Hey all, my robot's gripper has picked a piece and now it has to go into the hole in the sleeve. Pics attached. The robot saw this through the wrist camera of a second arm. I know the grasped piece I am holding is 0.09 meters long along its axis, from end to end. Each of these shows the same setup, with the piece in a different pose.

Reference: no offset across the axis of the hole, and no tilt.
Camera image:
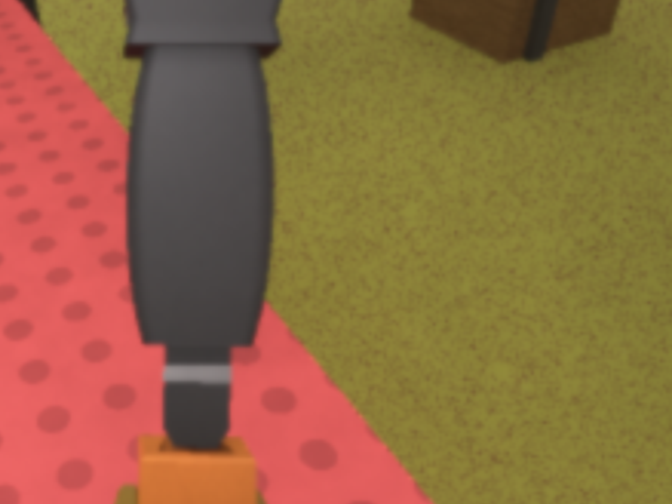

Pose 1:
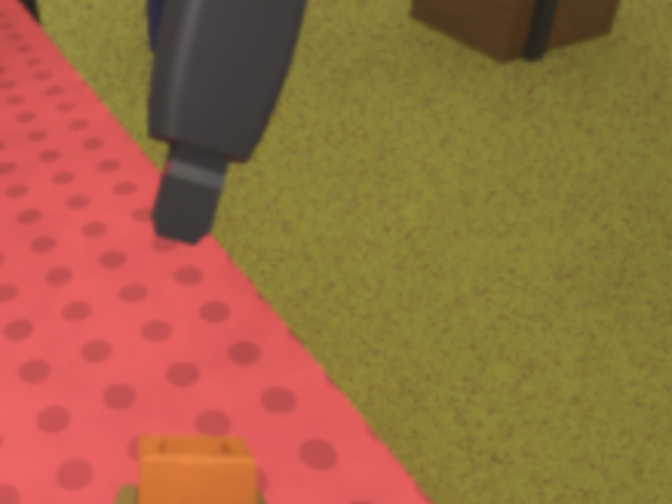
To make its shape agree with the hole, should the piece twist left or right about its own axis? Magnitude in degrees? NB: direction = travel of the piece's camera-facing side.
20° left
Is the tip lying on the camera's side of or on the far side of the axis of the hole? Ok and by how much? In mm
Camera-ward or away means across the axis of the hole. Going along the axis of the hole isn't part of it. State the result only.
9 mm to the far side
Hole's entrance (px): (194, 445)

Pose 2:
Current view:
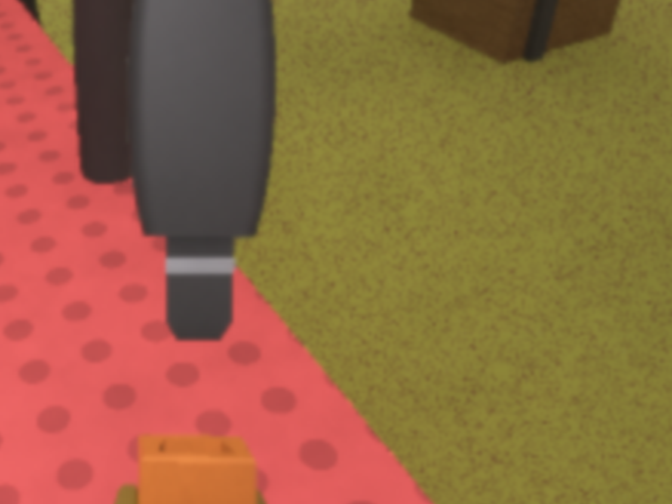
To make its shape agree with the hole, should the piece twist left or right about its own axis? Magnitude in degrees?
0°
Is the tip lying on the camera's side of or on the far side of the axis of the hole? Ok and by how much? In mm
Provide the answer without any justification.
0 mm
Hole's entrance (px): (194, 445)
